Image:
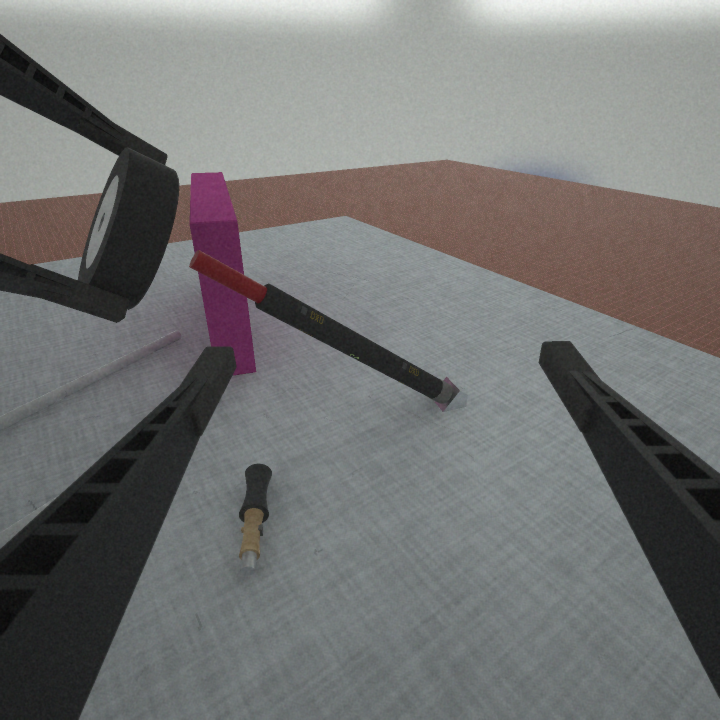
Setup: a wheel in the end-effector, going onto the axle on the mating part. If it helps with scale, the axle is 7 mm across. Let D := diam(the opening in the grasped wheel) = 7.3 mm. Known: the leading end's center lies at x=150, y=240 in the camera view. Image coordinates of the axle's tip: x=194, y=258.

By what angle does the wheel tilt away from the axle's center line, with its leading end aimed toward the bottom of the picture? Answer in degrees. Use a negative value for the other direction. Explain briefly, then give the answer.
Leading end at x=150, y=240
10 mm back along its center line: x=122, y=230
If it were straight, that would be at x=124, y=226
The difference has a component of 3.8 px toward the bottom of the picture
At about 2.67 px/mm, that's 3.8 / 2.67 = 1.4 mm
Its back end leans asin(1.4 / 10) = 8° that way, so its leading end points toward the top of the picture
=> -8

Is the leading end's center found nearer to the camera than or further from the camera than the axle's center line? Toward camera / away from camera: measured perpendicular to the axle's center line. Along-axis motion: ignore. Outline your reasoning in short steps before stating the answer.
Leading end at x=150, y=240, axle at x=194, y=258
Gap along the axis ≈ 12.1 mm
Pushed straight on, it lands at x=180, y=256
Its miss has a component of 13.2 px further from the camera
Scale that way ≈ 0.49 px/mm
Offset = 13.2 / 0.49 = 26.9 mm
=> further

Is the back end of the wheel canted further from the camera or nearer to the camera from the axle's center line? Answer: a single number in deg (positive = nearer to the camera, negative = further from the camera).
6
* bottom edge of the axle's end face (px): x=189, y=267
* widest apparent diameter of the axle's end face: 20 px
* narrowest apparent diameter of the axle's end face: 4 px
